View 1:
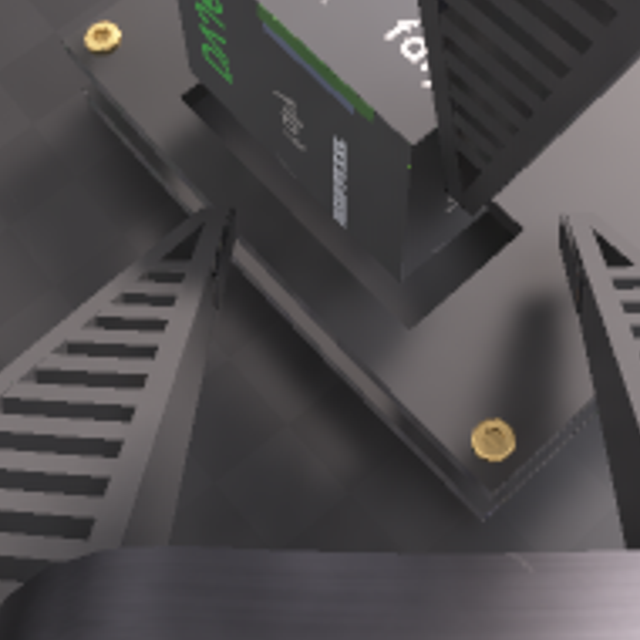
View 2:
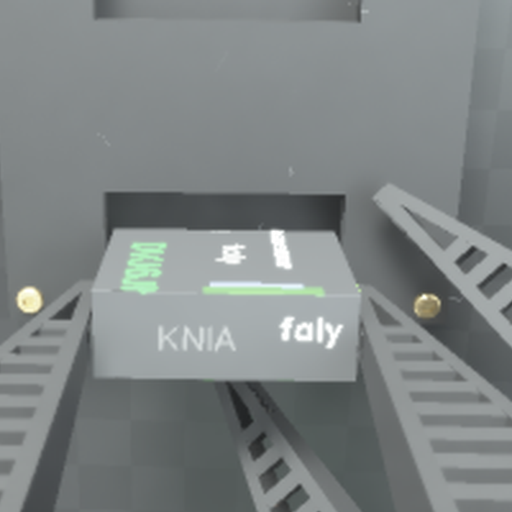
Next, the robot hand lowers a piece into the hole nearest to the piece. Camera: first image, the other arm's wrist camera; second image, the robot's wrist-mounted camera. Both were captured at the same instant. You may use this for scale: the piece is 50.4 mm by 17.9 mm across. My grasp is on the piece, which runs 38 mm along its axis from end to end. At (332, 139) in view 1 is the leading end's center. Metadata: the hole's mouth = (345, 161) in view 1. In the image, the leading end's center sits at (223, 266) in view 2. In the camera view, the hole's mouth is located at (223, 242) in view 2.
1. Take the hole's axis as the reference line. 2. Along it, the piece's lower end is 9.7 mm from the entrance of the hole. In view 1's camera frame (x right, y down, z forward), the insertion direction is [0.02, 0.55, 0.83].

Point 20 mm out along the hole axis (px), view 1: (339, 96)
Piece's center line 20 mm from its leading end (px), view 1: (331, 64)
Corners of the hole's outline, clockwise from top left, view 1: (179, 96), (291, 15), (525, 229), (409, 331)
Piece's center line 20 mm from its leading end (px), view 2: (224, 300)
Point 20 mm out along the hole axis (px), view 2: (224, 276)
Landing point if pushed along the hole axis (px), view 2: (223, 250)
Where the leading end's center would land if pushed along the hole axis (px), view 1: (335, 169)
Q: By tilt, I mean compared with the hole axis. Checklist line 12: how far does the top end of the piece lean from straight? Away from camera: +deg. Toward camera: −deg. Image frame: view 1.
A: 2°
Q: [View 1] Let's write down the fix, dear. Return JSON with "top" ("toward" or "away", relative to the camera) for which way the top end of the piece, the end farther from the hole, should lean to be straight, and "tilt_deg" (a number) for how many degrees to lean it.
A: {"top": "toward", "tilt_deg": 2}
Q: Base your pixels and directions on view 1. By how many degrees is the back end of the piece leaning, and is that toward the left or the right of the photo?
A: 3°, toward the right.
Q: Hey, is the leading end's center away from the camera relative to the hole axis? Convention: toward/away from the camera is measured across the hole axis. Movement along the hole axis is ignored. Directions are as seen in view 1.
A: No
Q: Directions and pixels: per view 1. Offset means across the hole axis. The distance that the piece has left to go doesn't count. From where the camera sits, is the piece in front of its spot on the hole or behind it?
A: in front
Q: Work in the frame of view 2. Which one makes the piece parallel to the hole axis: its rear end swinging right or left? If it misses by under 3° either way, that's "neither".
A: neither
